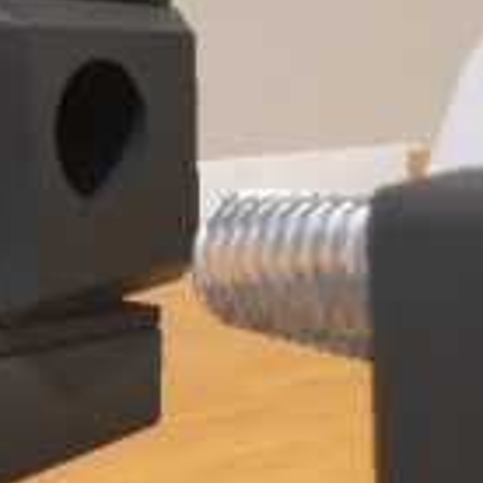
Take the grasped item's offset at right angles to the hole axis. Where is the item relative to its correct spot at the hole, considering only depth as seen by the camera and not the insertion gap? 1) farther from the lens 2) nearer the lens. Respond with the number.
1
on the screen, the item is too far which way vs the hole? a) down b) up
a
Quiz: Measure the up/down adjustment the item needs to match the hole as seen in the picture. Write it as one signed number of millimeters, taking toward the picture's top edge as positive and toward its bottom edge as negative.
+8.7 mm
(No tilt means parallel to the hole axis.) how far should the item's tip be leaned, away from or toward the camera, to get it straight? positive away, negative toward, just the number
-20°
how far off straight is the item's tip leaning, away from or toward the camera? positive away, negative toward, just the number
+20°
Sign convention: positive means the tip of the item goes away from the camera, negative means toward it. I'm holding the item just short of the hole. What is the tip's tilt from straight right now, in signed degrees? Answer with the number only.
20
